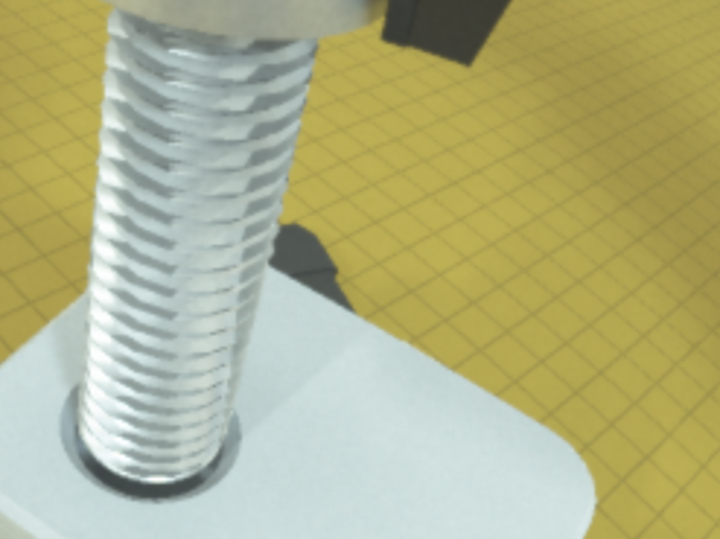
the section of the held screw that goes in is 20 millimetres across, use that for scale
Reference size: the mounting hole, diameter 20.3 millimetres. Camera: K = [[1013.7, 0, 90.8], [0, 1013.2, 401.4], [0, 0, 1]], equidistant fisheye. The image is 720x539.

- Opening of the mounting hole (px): (151, 426)
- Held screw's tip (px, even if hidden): (151, 425)
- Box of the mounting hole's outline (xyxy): [74, 369, 226, 490]
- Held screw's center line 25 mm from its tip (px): (173, 290)
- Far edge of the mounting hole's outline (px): (159, 370)
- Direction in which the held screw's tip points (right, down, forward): [-0.06, 0.63, 0.77]
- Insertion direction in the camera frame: [-0.05, 0.63, 0.77]
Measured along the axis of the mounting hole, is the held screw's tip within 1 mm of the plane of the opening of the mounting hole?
Yes
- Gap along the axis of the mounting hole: 0.2 mm
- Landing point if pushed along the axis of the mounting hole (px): (151, 426)
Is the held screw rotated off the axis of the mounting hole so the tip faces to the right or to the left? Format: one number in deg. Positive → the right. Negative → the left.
-0.2
